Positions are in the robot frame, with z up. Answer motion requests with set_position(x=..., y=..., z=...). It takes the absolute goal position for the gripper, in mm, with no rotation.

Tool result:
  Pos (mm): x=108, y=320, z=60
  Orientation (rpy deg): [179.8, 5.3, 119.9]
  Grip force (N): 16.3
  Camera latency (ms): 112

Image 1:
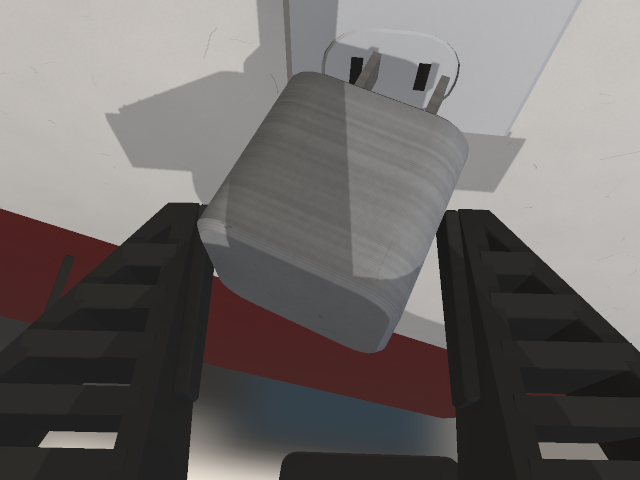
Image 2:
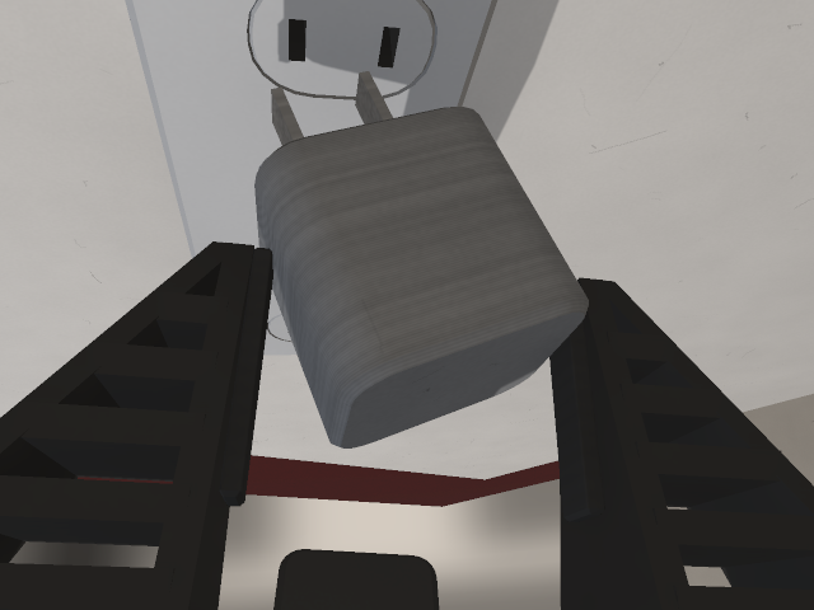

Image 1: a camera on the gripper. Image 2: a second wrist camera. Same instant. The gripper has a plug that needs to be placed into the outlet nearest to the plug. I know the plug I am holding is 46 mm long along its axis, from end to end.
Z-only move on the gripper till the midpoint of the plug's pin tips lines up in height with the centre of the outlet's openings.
set_position(x=108, y=320, z=55)

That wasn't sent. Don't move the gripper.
set_position(x=108, y=320, z=60)
